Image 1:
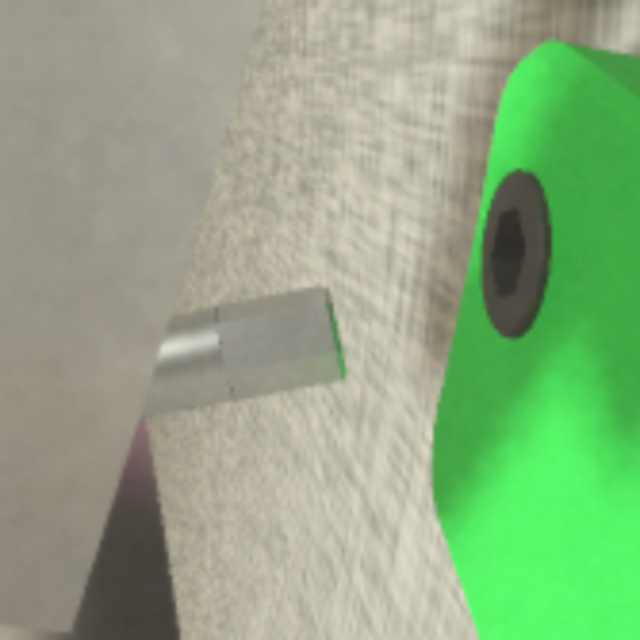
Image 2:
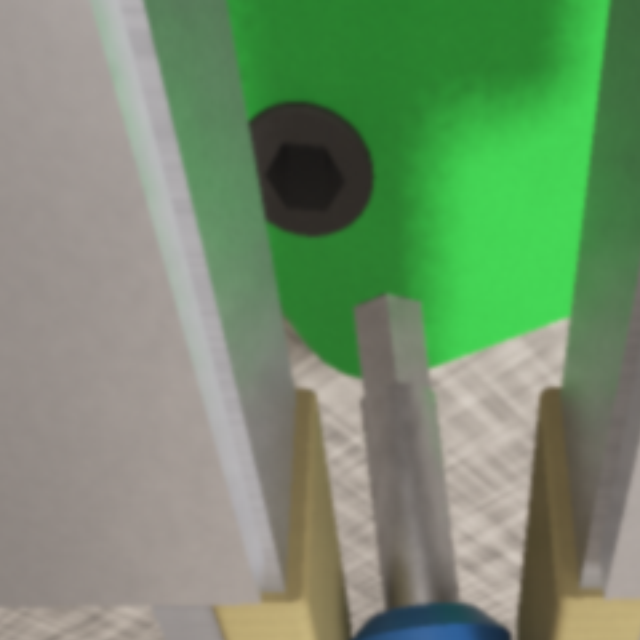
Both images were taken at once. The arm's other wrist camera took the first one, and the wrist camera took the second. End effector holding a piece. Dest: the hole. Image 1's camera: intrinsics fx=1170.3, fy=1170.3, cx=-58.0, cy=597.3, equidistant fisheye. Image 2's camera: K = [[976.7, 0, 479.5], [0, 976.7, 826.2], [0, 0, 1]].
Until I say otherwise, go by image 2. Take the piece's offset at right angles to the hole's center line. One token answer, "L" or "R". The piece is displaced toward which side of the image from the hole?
R

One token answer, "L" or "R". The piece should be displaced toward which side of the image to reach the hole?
L

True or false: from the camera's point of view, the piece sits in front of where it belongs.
False

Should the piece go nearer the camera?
Yes

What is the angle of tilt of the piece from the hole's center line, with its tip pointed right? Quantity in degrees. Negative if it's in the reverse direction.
-5.8

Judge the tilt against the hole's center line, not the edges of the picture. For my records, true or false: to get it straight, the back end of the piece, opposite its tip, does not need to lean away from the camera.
True

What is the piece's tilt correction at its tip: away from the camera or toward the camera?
The tip needs 18.9° away from the camera.

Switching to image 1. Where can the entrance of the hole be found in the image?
(507, 253)

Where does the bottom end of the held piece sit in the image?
(338, 331)

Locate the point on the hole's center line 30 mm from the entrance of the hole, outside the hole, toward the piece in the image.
(182, 222)

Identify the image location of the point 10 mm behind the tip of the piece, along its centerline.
(225, 353)

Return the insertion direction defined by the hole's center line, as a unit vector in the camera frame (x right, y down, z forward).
[0.99, 0.05, -0.10]

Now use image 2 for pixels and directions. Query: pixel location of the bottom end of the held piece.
(387, 310)

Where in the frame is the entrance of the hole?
(305, 178)

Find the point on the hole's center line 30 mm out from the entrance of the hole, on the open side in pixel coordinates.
(305, 389)

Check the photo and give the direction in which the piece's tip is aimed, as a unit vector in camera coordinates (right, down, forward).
[-0.12, -0.99, -0.01]

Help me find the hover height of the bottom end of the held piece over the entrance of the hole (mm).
16.4

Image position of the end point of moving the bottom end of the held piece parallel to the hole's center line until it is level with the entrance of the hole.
(383, 201)

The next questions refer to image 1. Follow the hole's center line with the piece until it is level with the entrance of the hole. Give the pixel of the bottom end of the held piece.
(514, 348)
